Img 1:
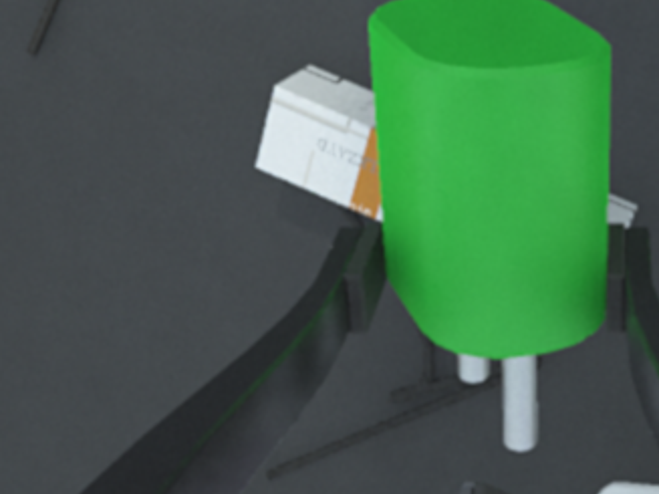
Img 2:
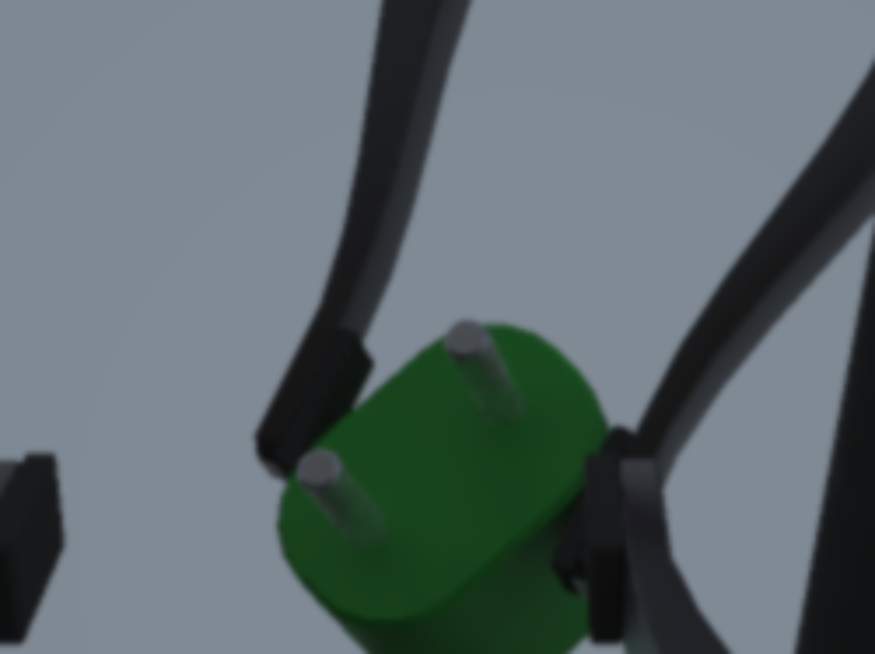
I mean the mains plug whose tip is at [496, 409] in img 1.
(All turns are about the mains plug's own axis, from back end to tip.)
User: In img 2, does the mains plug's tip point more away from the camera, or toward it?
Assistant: toward
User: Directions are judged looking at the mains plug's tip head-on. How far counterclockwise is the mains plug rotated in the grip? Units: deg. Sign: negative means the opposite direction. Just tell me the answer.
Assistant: -25
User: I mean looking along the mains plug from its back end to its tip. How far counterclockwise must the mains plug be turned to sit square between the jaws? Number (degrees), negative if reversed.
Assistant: -25
